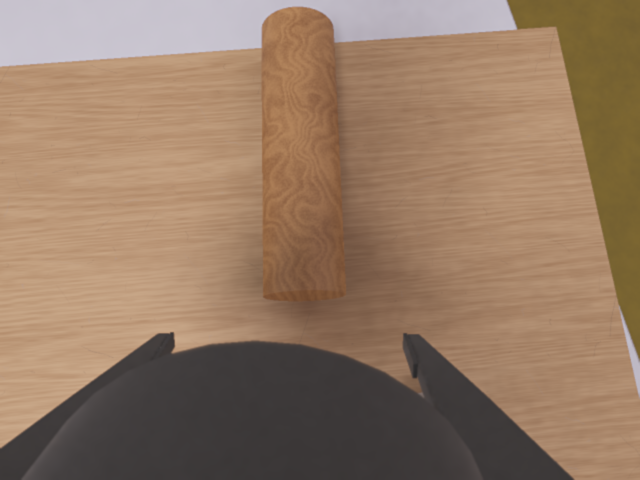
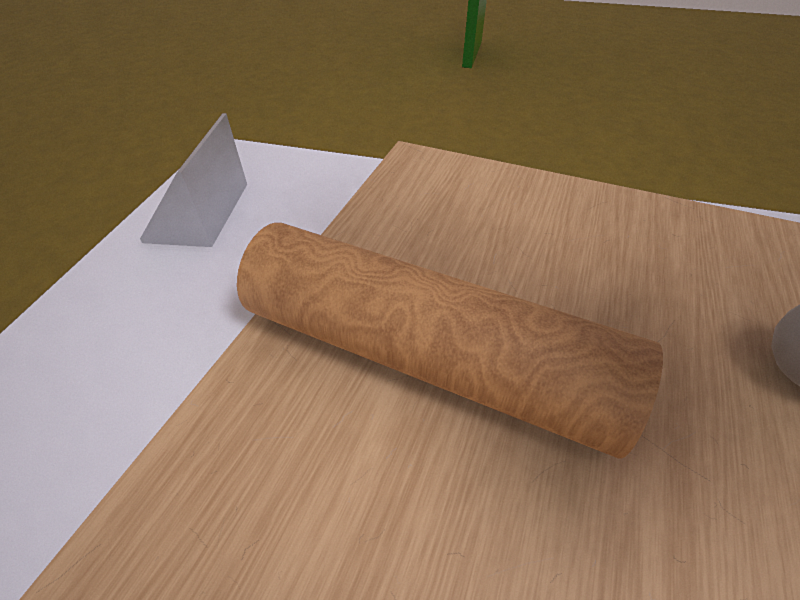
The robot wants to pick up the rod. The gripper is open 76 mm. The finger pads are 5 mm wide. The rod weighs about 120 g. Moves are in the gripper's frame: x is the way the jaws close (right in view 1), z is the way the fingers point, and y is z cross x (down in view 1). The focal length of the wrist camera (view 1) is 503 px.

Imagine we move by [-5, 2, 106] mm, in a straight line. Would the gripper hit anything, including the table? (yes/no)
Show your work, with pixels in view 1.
Path of the gripper's tip: [288, 339] to [291, 250]
Height above the table: 99 mm to 7 mm
Nothing is in the way.
Answer: no

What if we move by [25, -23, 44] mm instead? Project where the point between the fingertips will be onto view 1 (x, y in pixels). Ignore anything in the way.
[355, 237]

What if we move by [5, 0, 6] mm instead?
[303, 331]

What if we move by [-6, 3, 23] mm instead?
[277, 318]

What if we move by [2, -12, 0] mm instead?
[293, 304]

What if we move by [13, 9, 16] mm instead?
[326, 341]

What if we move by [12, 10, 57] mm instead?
[324, 301]

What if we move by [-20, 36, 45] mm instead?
[251, 364]
